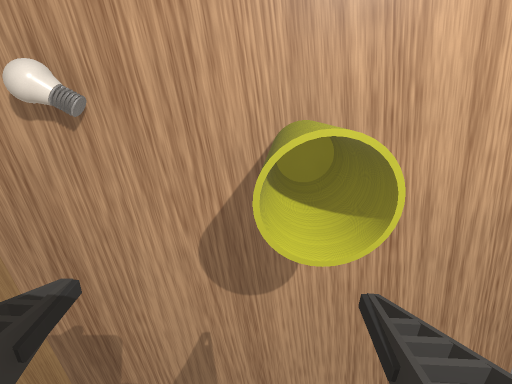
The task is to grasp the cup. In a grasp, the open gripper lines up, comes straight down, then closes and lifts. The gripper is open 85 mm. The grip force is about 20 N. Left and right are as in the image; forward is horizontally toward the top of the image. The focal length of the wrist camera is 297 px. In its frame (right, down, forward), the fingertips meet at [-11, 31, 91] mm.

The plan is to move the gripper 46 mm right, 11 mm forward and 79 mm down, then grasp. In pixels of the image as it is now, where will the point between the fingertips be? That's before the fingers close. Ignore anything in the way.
[324, 173]

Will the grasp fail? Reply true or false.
false
